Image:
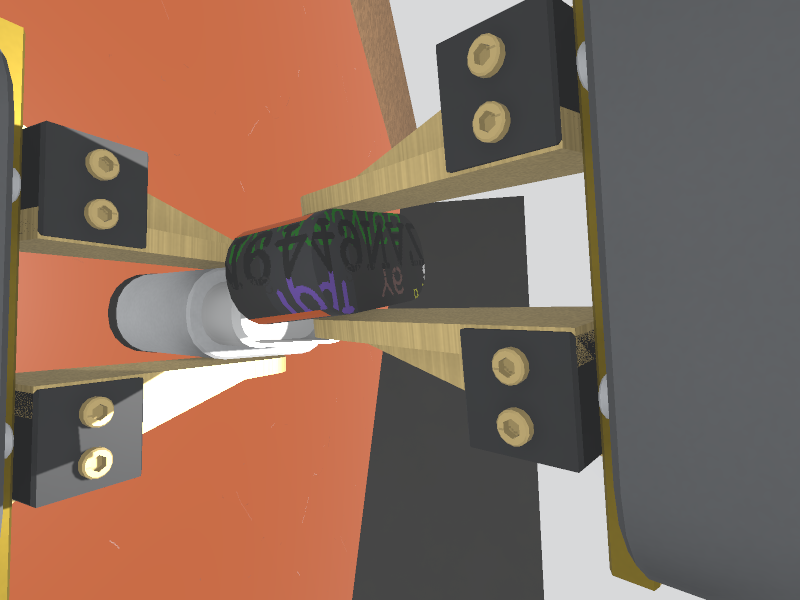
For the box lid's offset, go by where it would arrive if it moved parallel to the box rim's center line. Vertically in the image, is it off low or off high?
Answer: High
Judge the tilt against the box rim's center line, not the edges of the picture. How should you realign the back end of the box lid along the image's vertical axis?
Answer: Tilt it down
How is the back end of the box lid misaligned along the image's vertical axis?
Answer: Tilted up
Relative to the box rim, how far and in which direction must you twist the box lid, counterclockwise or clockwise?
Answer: Twist it 8° clockwise.
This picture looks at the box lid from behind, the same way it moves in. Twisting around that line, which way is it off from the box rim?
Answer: Counterclockwise.
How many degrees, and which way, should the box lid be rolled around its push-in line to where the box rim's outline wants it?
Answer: 8° clockwise.
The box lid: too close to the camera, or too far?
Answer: Too close
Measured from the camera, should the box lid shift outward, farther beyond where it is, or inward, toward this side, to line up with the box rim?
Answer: Outward
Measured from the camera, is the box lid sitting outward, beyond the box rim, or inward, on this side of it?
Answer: Inward
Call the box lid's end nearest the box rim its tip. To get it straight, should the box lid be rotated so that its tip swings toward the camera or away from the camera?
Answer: Away from the camera
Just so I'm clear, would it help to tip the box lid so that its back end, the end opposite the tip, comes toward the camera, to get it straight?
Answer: Yes
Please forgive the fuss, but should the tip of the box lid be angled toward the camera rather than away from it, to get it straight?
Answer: No
